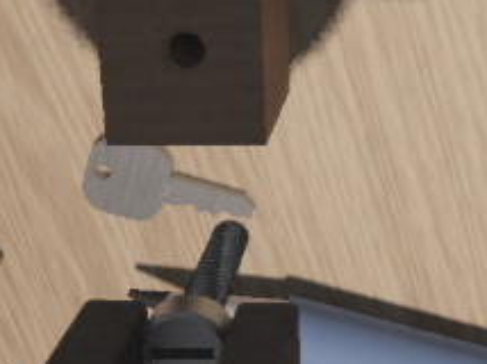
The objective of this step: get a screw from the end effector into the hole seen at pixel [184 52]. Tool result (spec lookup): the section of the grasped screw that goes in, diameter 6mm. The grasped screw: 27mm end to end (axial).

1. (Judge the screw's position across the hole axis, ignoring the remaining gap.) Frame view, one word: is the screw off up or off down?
down
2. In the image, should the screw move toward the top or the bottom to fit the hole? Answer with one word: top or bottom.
top
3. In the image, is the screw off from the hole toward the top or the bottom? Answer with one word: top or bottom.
bottom
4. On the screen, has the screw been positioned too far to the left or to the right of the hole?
It has been positioned too far to the right.
